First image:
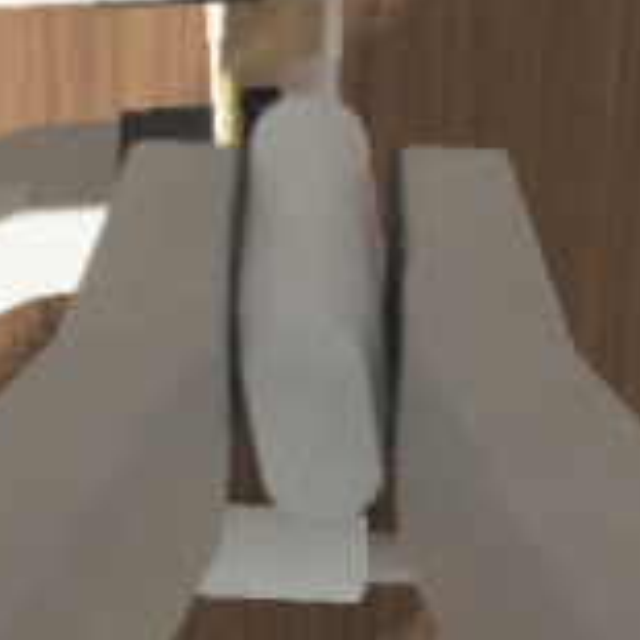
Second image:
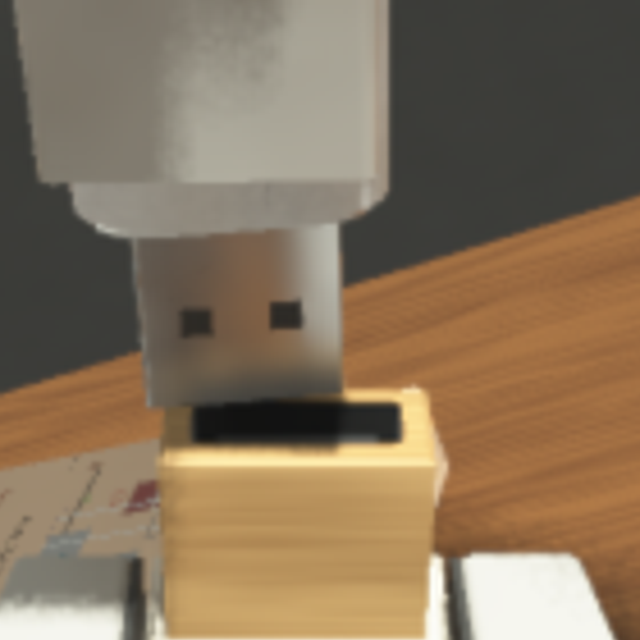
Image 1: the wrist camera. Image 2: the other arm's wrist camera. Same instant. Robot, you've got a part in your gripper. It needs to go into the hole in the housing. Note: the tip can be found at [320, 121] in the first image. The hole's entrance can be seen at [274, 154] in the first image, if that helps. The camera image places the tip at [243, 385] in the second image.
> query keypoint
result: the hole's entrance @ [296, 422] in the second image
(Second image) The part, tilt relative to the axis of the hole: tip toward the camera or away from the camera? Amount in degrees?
away, 1 degree
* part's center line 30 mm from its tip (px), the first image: [315, 337]
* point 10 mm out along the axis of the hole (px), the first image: [273, 221]
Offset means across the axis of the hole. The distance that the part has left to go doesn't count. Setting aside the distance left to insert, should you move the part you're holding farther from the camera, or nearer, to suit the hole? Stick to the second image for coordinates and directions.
Nearer
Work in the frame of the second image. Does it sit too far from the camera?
Yes.
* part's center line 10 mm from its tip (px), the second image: [234, 234]
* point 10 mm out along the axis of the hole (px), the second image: [296, 267]
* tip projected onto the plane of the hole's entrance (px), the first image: [320, 118]
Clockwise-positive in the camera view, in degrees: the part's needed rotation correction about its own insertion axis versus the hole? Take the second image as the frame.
6°
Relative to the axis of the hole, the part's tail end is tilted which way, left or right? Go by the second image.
left
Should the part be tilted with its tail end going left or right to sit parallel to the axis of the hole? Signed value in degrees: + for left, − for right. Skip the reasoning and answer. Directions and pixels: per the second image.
-2
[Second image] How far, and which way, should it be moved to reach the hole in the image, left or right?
3.2 mm right
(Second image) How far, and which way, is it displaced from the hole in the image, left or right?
3.2 mm left
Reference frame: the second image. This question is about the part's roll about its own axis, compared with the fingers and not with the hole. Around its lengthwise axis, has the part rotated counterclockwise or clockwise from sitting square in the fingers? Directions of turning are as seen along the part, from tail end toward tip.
counterclockwise
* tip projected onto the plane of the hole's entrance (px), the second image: [243, 390]
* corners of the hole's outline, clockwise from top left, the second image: [192, 400], [401, 400], [405, 444], [188, 444]
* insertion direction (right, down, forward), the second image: [0.00, 0.80, 0.60]
